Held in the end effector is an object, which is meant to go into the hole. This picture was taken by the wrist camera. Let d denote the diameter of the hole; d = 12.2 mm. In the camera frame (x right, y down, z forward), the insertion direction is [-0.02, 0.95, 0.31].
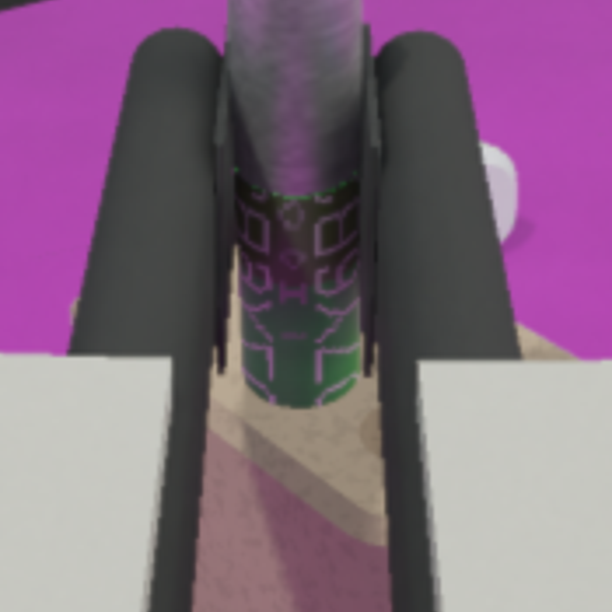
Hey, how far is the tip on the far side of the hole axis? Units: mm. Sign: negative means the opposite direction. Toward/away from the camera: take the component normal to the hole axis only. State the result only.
-7.6
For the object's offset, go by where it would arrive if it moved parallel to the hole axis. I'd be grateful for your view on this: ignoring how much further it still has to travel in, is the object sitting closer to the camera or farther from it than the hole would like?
closer
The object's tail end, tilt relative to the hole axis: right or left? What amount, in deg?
left, 1°
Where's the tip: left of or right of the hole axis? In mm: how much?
left, 11.4 mm
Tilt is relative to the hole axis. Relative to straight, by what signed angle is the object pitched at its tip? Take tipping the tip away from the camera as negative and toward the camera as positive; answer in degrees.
-9°
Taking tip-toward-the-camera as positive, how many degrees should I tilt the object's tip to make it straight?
9 degrees
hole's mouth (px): (422, 432)
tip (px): (301, 372)
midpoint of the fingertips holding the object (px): (297, 130)
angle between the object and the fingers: 81°
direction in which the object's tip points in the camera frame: [0.01, 0.89, 0.46]
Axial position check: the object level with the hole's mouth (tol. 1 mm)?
no
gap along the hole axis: 11.4 mm
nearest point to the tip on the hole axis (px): (427, 332)
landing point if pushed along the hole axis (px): (299, 475)
